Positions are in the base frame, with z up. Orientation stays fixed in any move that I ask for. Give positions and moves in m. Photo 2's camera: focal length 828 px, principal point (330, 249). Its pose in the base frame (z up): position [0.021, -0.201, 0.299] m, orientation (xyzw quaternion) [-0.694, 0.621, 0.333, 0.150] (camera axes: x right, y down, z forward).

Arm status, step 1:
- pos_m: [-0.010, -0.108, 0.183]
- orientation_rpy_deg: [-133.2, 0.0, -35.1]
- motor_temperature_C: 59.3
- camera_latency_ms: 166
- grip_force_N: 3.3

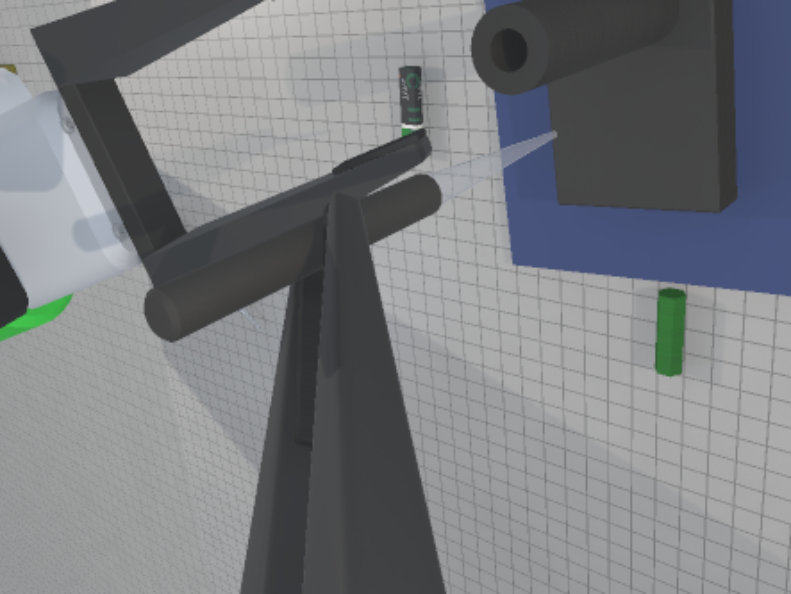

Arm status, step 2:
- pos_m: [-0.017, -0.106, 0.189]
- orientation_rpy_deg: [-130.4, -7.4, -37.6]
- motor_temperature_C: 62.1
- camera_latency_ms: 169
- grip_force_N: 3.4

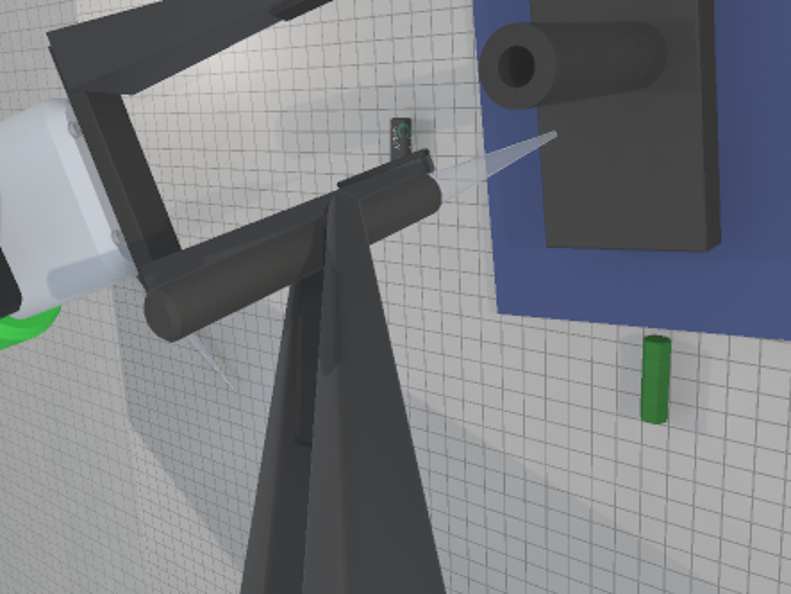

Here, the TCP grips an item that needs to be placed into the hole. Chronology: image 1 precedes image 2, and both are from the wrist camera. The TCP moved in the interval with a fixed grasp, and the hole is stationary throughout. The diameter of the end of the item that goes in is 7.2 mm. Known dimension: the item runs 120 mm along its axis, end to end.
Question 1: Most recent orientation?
[-130.4, -7.4, -37.6]
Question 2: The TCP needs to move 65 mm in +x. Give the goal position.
[0.048, -0.106, 0.189]
